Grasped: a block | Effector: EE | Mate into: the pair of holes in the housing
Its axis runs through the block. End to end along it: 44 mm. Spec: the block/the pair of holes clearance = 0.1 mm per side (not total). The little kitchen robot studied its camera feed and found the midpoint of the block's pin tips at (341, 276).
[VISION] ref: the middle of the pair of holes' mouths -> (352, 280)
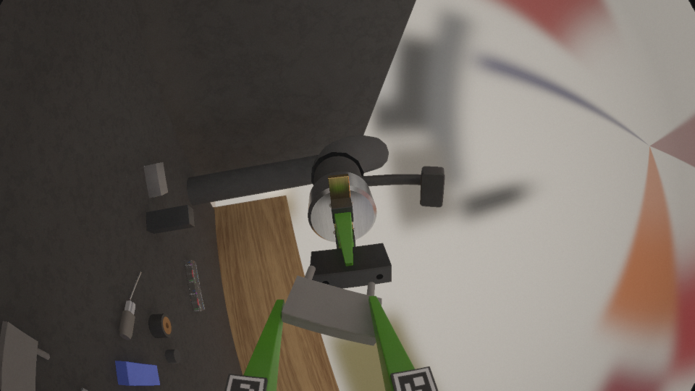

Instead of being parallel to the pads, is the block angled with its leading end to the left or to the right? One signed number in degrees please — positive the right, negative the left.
13

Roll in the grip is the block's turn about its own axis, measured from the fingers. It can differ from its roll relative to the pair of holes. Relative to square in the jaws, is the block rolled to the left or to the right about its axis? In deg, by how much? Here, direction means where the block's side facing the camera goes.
Right, 13°

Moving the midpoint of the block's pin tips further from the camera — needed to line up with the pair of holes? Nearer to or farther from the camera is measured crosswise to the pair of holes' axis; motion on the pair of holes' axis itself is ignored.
Yes

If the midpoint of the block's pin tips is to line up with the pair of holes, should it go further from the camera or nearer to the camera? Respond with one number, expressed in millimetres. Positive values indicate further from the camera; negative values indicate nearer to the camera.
17

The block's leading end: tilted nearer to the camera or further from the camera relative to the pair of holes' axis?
Nearer

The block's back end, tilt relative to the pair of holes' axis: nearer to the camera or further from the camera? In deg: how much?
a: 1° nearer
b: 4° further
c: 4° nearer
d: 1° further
b

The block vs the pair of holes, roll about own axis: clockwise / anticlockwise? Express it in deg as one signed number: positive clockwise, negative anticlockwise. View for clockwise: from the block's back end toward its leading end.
19

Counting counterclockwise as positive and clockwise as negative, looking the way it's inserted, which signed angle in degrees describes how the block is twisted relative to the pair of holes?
-19°

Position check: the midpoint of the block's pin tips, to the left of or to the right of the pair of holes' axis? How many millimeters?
Left, 7 mm

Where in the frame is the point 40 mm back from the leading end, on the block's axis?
(330, 325)

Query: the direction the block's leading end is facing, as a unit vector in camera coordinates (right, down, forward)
[0.15, -0.43, 0.89]

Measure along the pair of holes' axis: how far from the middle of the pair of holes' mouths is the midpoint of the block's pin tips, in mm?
14 mm

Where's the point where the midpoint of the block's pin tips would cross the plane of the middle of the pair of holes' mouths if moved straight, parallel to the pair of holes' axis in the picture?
(340, 263)

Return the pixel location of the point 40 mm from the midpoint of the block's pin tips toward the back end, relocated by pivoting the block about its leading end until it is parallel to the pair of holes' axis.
(346, 322)

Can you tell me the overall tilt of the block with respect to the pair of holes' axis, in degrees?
13°
